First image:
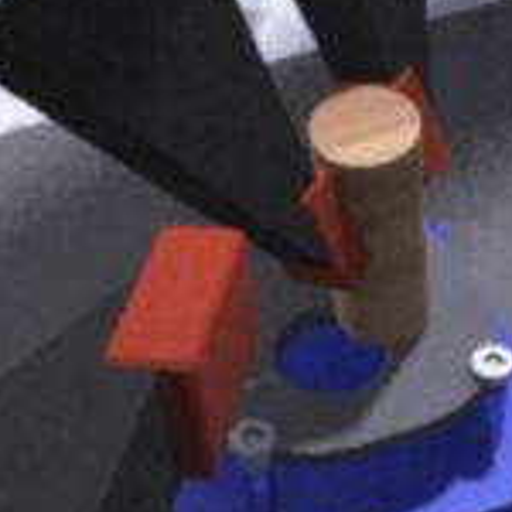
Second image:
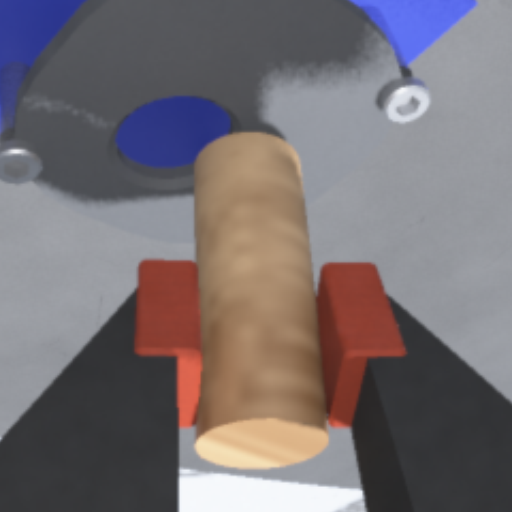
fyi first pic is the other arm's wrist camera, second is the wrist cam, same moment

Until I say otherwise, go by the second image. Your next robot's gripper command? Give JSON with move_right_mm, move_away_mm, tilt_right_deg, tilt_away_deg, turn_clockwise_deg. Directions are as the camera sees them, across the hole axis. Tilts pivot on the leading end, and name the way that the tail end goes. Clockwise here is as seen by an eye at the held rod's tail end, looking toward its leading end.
{"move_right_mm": -8.7, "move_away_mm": -5.2, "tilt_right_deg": 8, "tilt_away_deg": 1, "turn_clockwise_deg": 0}
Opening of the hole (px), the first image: (333, 349)
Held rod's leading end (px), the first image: (383, 307)
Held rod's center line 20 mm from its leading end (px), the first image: (374, 223)
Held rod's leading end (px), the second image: (246, 169)
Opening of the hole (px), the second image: (175, 145)
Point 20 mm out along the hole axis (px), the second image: (197, 267)
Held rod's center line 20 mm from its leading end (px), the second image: (255, 293)
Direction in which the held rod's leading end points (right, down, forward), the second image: [0.05, -0.75, 0.65]
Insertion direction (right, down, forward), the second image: [-0.08, -0.75, 0.66]
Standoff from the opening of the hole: 2 mm
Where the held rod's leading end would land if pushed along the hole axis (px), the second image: (243, 156)
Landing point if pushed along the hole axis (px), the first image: (383, 317)

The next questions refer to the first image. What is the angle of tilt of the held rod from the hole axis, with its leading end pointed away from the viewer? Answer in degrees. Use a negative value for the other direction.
7

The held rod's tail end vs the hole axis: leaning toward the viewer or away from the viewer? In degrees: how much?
7° toward
